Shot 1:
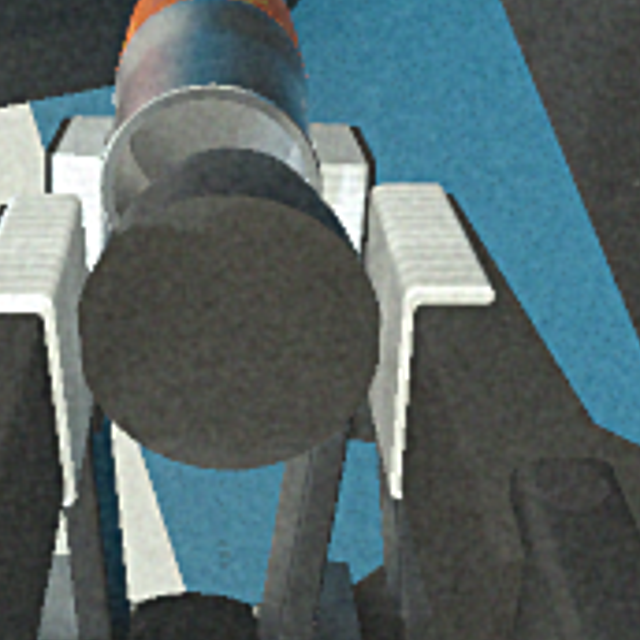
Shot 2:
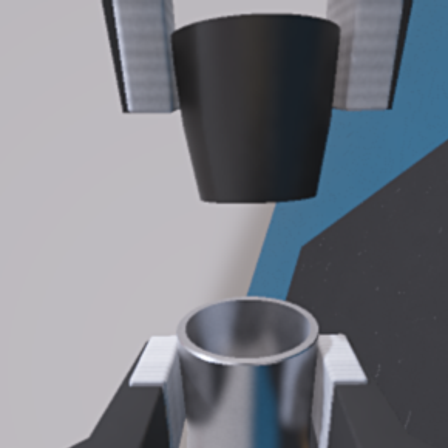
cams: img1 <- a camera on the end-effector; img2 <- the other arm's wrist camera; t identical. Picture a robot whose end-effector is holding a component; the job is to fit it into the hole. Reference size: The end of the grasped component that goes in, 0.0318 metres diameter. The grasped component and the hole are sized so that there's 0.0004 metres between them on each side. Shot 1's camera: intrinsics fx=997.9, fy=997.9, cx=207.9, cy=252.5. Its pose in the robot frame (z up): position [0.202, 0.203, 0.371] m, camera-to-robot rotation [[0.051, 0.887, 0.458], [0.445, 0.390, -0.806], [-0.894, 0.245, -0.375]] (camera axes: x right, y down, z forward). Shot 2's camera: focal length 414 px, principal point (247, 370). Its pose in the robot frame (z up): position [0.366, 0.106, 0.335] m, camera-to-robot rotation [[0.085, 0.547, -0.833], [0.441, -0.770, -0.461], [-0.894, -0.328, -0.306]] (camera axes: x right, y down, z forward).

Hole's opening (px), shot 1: (210, 192)
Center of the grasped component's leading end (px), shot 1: (230, 242)
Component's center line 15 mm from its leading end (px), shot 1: (229, 286)
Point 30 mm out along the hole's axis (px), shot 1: (209, 281)
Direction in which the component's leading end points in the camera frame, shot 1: [0.03, -0.38, 0.93]
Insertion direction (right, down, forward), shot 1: [0.01, -0.47, 0.88]
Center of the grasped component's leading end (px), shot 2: (258, 197)
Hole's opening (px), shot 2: (247, 325)
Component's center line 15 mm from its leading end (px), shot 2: (256, 122)
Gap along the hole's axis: 30 mm
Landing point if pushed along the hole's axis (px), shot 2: (257, 314)
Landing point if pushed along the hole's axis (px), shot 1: (227, 157)
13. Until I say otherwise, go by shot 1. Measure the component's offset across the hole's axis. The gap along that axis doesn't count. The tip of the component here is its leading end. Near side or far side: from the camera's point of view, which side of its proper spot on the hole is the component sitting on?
Near side
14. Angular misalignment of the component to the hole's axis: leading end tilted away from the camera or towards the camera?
Away
